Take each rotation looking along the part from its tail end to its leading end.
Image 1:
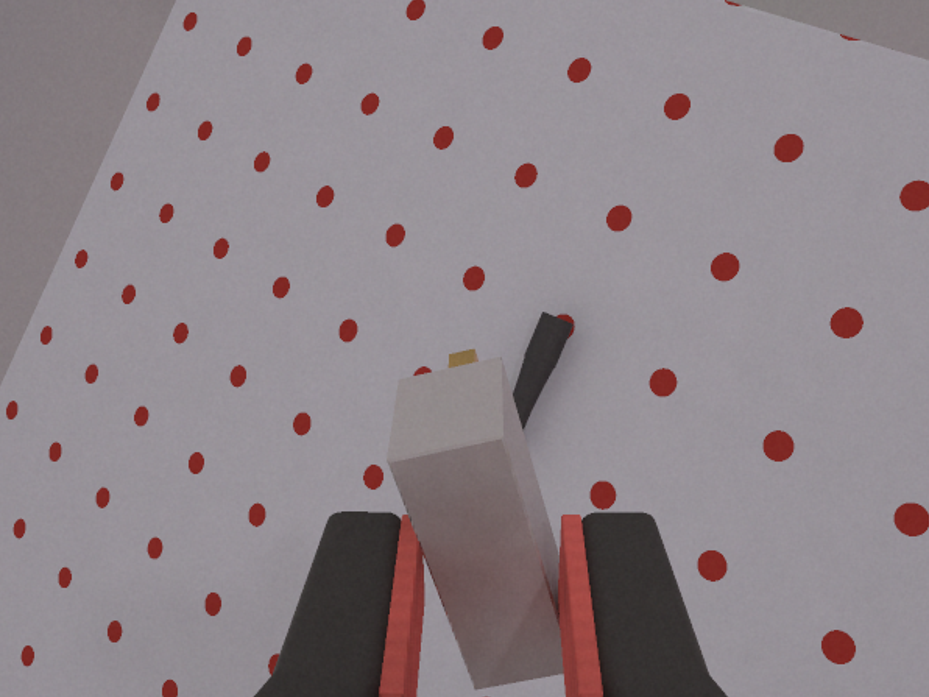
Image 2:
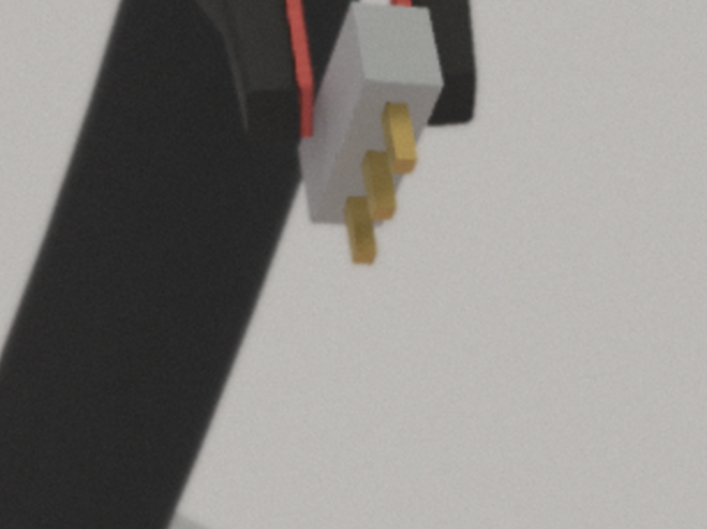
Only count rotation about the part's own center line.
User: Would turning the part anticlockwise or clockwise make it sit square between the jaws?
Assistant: clockwise
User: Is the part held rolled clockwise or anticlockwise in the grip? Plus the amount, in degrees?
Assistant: 15 deg anticlockwise
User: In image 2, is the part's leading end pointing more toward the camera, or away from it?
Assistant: toward
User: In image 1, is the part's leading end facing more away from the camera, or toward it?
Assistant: away
